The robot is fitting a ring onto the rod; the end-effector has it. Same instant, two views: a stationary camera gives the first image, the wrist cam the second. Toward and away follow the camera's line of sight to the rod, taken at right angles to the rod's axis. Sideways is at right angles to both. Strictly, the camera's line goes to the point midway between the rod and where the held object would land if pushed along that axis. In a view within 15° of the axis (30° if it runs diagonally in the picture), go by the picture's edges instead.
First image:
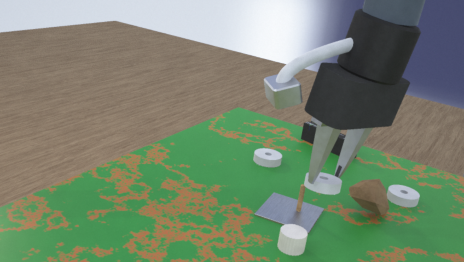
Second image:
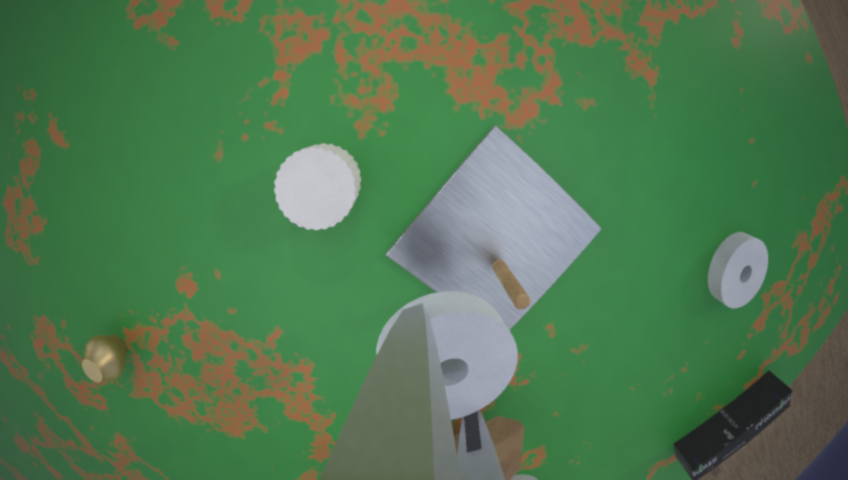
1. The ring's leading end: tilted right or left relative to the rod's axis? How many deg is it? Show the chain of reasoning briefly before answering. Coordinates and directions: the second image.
Leading end at [442, 348]
10 mm back along its center line: [449, 366]
If it were straight, that would be at [445, 365]
The difference has a component of 2.8 px right
At about 3.21 px/mm, that's 2.8 / 3.21 = 0.9 mm
Its tail end leans asin(0.9 / 10) = 5° that way, so its leading end points left
Answer: 5 degrees left
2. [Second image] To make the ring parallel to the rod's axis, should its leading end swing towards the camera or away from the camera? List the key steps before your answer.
Leading end at [442, 348]
10 mm back along its center line: [449, 366]
If it were straight, that would be at [445, 365]
The difference has a component of 2.7 px away from the camera
At about 2.59 px/mm, that's 2.7 / 2.59 = 1.0 mm
Its tail end leans asin(1.0 / 10) = 6° that way, so its leading end points towards the camera
Answer: Away
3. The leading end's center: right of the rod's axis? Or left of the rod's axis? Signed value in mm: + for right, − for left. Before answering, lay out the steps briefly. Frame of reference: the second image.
Leading end at [442, 348], rod at [522, 302]
Gap along the axis ≈ 12.5 mm
Pushed straight on, it lands at [438, 329]
Its miss has a component of 88.5 px left
Scale that way ≈ 2.8 px/mm
Offset = 88.5 / 2.8 = 31.6 mm
Answer: -31.6
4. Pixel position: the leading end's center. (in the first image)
[321, 187]
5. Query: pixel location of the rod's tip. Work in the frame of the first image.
[303, 185]
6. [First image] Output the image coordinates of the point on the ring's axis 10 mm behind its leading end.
[323, 180]
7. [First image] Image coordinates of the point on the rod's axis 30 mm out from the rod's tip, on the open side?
[307, 163]
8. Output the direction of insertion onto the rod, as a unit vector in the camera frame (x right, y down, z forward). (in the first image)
[-0.12, 0.92, 0.36]
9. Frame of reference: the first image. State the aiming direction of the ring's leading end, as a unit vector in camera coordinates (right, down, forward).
[-0.15, 0.96, 0.23]
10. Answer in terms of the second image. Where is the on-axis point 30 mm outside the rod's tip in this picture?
[550, 347]
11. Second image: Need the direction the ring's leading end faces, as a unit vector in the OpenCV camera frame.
[-0.18, -0.36, 0.92]
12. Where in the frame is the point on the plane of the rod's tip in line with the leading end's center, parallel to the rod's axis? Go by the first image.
[319, 197]
